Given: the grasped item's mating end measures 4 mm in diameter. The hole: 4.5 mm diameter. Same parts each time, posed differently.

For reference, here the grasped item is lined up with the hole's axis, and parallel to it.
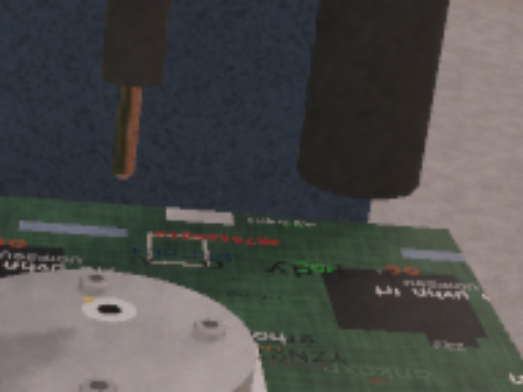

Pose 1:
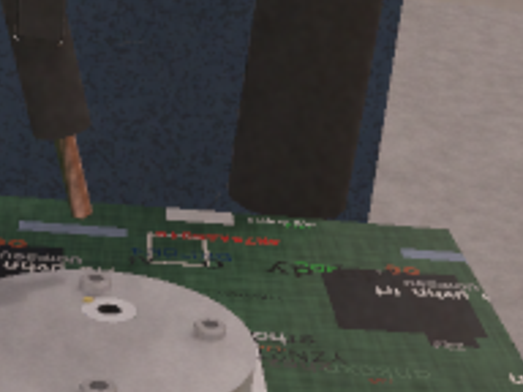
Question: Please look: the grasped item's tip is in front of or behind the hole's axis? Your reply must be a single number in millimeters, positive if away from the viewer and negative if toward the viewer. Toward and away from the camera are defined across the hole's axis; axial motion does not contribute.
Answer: +15.4

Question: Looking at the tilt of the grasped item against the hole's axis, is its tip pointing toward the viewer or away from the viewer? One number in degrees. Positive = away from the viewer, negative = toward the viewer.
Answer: +1.7
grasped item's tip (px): (82, 215)
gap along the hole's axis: 11.8 mm

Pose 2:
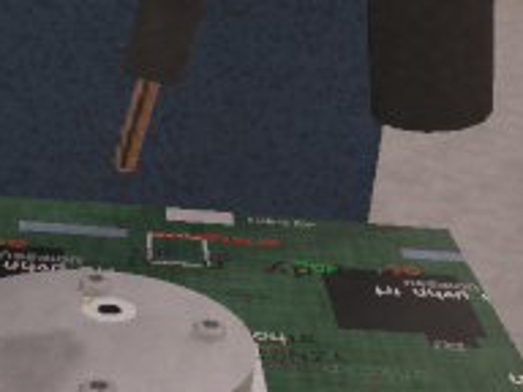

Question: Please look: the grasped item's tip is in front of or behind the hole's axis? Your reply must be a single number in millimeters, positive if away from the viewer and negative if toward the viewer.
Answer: -0.1

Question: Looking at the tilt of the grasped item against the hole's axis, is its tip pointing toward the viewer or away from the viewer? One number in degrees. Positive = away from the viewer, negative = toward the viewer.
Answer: -2.3
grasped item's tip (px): (122, 168)
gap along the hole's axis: 27.7 mm

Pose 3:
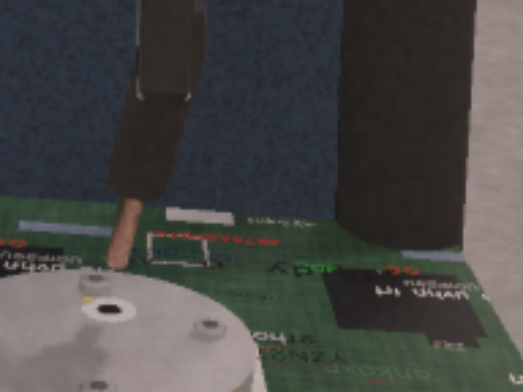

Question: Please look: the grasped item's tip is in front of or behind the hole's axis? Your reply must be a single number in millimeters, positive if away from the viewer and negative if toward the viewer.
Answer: -3.8

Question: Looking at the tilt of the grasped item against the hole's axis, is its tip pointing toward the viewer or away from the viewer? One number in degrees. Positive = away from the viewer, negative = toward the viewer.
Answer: +13.5
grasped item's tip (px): (115, 263)
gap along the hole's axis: 11.0 mm

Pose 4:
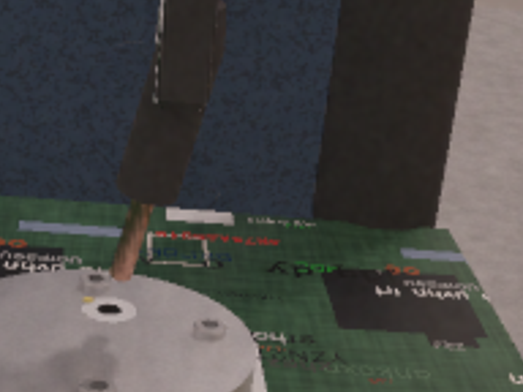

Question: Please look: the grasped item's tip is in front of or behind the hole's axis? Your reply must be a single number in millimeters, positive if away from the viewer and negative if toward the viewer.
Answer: -8.0

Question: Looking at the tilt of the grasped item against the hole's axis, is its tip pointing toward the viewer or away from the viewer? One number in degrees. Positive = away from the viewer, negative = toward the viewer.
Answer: +6.0
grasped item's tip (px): (119, 277)
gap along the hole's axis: 10.3 mm
